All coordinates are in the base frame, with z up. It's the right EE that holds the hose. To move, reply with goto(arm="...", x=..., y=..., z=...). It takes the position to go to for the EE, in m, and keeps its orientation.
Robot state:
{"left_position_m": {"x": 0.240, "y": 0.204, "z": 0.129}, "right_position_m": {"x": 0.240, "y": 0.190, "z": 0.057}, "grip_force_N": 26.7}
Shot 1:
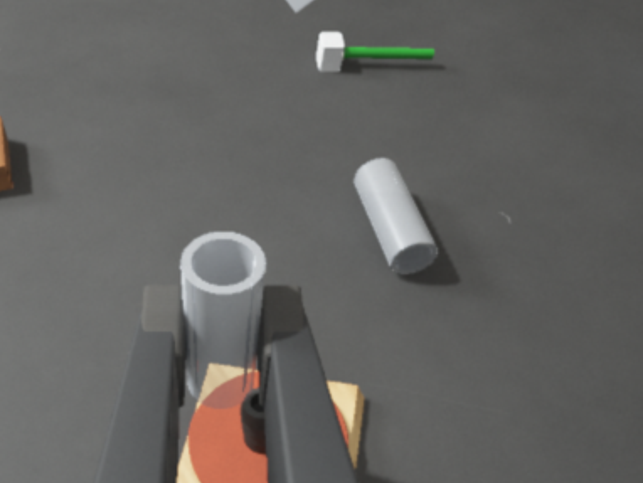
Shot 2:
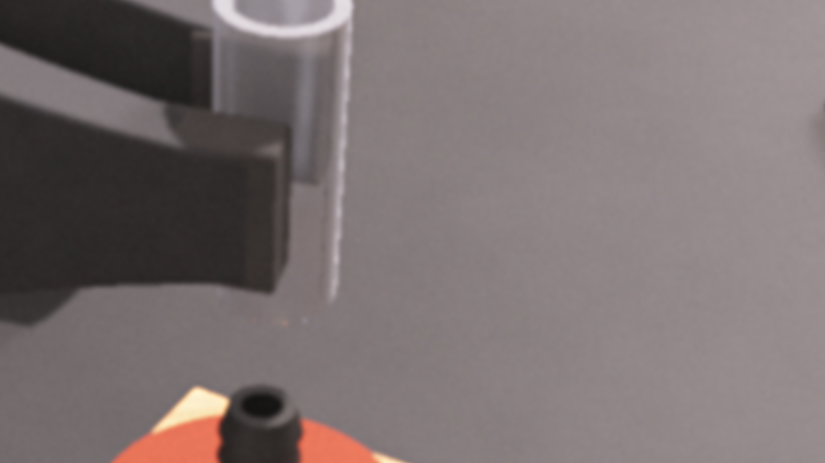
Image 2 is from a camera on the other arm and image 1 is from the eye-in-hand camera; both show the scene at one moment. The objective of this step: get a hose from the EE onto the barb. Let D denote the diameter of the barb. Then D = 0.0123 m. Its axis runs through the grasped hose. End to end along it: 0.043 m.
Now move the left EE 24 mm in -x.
goto(arm="left", x=0.216, y=0.204, z=0.129)
